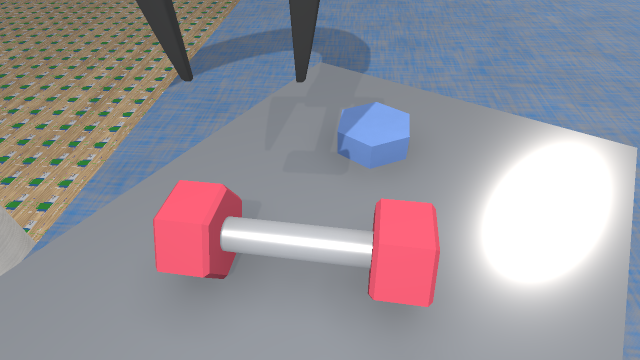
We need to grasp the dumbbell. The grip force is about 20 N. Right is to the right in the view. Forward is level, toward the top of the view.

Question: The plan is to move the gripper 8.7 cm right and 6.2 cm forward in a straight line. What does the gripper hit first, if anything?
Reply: Nothing
